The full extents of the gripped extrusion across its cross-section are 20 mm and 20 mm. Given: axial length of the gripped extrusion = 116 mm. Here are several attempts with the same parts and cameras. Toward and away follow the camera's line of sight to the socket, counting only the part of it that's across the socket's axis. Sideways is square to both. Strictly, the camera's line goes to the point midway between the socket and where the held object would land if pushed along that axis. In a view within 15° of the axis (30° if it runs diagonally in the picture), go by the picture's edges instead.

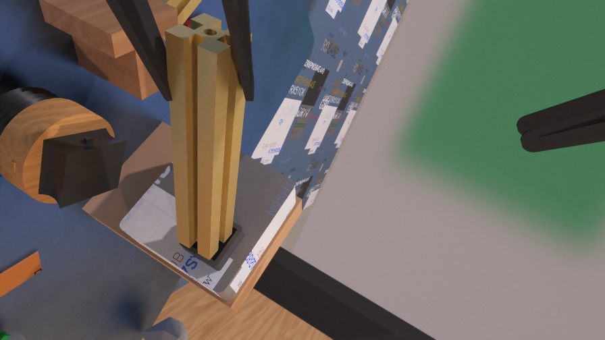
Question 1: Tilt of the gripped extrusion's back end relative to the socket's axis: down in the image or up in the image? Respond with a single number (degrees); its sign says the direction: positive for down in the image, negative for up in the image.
-18

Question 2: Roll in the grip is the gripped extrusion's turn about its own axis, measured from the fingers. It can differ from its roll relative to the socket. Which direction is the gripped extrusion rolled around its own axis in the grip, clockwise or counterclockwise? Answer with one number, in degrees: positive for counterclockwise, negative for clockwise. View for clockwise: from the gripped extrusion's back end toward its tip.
-27

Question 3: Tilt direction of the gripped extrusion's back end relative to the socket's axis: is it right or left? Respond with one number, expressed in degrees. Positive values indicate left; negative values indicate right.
-11

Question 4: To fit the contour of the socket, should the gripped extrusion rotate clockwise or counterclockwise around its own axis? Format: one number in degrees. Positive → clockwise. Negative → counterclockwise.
2
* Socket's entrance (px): [210, 235]
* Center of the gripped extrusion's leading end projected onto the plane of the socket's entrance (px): [207, 240]
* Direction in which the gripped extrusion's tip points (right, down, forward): [-0.18, 0.70, 0.69]

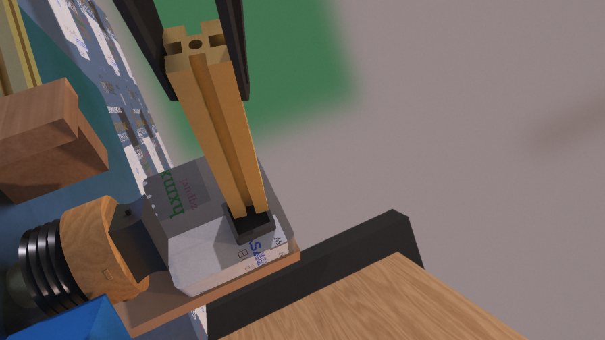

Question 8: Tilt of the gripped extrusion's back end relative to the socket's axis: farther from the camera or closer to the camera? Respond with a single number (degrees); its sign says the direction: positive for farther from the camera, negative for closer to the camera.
2

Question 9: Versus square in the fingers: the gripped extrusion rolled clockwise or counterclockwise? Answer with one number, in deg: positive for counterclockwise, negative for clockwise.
14

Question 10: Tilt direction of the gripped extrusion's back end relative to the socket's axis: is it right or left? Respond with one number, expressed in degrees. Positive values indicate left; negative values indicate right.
1

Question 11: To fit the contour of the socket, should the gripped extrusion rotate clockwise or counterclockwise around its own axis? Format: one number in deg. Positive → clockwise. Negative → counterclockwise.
-11
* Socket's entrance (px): [248, 213]
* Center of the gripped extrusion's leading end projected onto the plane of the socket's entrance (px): [251, 206]
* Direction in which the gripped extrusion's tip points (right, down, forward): [0.02, 0.49, 0.87]

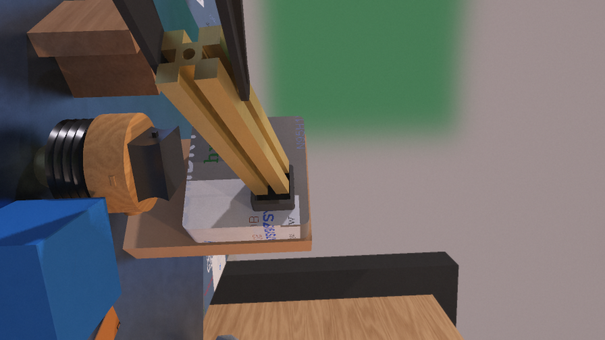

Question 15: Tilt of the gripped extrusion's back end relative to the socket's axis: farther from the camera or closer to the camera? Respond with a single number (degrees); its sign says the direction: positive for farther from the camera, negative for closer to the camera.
-5

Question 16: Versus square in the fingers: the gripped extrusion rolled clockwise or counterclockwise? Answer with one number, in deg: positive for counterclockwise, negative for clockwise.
1

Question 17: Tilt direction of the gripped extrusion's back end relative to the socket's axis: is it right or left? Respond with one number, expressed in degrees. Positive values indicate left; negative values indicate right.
10

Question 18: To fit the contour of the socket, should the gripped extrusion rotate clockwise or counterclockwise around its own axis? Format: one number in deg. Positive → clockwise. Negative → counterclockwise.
-3
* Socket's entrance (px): [272, 184]
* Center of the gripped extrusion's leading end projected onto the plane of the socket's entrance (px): [272, 180]
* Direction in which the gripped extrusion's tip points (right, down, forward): [0.15, 0.35, 0.92]

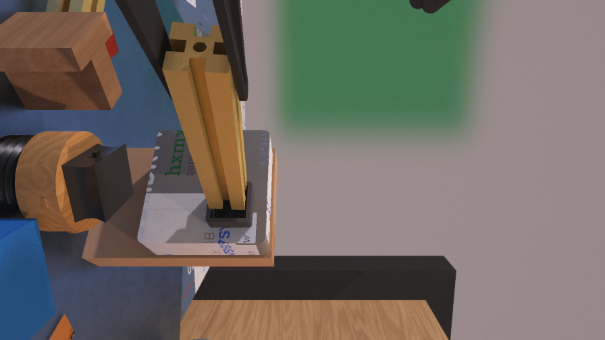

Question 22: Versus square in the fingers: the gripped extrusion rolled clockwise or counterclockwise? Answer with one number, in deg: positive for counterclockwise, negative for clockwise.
0

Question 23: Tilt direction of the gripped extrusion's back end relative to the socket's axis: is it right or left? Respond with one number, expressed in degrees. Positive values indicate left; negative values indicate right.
-5

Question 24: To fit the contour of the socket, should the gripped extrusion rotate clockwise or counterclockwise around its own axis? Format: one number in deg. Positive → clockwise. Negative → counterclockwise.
0
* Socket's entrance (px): [229, 201]
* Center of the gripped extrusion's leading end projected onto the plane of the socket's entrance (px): [229, 196]
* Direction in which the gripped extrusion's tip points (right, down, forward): [-0.09, 0.45, 0.89]

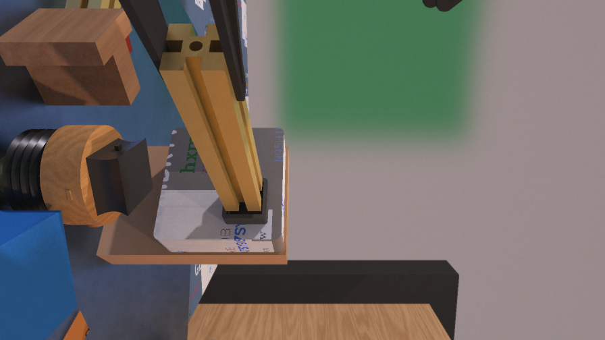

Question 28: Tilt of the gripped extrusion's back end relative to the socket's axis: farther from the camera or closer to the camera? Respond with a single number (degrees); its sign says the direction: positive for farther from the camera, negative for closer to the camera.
0

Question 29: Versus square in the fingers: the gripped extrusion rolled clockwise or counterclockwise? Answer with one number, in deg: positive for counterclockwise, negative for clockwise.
0

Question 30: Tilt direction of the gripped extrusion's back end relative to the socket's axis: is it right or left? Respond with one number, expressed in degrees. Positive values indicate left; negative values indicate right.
0

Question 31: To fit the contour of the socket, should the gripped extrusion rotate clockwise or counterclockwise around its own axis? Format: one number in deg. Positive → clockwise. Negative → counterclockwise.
0
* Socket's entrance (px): [245, 197]
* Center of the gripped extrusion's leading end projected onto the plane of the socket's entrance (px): [245, 197]
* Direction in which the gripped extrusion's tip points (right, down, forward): [0.00, 0.46, 0.89]

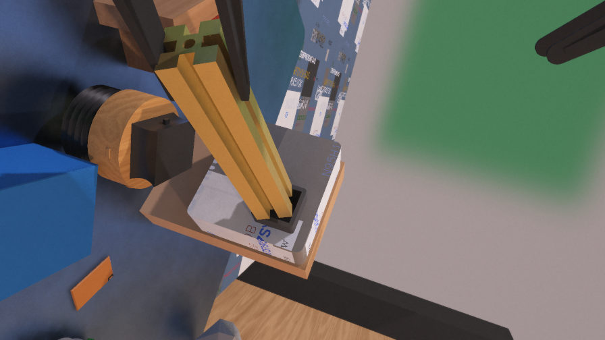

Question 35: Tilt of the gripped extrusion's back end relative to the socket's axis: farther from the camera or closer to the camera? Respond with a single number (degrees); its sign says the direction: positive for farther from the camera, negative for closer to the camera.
4

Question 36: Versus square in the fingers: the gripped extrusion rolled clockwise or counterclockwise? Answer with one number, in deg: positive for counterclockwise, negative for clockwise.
1

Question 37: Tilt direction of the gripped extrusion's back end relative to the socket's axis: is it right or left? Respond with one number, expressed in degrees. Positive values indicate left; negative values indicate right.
6

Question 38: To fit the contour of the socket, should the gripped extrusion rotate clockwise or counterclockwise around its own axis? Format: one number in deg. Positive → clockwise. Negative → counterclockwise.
22
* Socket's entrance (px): [279, 201]
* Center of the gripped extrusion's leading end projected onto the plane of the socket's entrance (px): [275, 204]
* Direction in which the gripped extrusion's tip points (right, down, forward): [0.18, 0.50, 0.85]
